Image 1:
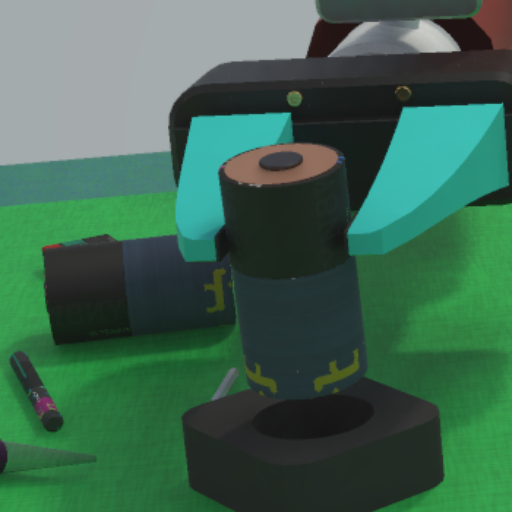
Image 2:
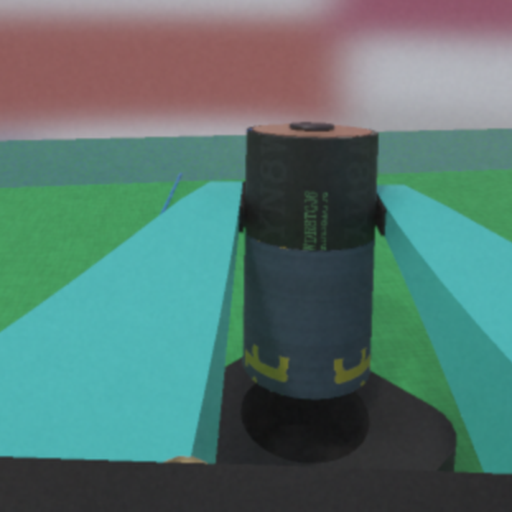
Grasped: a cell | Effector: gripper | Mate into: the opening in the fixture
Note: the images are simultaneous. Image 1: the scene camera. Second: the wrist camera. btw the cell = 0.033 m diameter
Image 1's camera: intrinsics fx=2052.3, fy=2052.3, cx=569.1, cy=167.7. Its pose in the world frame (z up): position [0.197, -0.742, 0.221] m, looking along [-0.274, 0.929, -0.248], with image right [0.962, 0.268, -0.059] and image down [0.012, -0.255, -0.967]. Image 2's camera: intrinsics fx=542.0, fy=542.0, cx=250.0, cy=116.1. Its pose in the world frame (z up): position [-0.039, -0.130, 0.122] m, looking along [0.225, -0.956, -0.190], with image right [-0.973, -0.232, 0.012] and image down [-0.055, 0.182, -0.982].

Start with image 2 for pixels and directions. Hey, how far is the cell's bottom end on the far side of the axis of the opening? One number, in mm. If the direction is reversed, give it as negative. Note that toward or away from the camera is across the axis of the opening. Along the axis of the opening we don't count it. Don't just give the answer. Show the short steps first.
Image 2: tip at (305, 362), opening at (304, 411)
Image 1: tip at (307, 372), opening at (313, 416)
Let g be the gap along the axis, d the offset away from image 2's camera, and s the offset to the right in image 2
s ≈ -0.1 mm
In image 2 it looks 11.2 mm out along the axis: 0.77 g + 0.63 d = 11.2
In image 1 it looks 11.9 mm out along the axis: 0.94 g - 0.34 d + 0.11 s = 11.9
Solving: g = 13.2 mm, d = 1.6 mm
So: +1.6
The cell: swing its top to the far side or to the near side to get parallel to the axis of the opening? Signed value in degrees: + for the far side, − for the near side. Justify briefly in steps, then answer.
Tip at (305, 362)
50 mm back along its center line: (310, 172)
If it were straight, that would be at (312, 177)
The difference has a component of 6.5 px to the far side
At about 1.18 px/mm, that's 6.5 / 1.18 = 5.5 mm
Its top leans asin(5.5 / 50) = 6° that way, so its tip points to the near side
So: -6
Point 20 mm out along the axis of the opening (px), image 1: (306, 347)
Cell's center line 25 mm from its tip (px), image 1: (297, 289)
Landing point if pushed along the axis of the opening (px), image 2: (304, 407)
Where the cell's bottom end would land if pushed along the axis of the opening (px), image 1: (312, 418)
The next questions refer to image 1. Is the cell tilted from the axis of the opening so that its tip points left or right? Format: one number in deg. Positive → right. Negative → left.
+1
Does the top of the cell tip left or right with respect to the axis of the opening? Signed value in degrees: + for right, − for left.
-1
